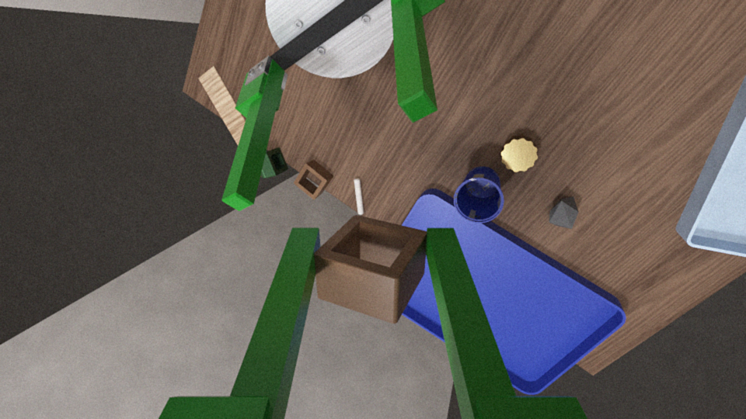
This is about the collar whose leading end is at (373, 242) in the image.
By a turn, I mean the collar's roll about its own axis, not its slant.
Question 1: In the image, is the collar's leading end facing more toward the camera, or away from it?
Toward

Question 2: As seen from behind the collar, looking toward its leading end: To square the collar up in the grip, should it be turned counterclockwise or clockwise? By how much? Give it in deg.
25 deg clockwise
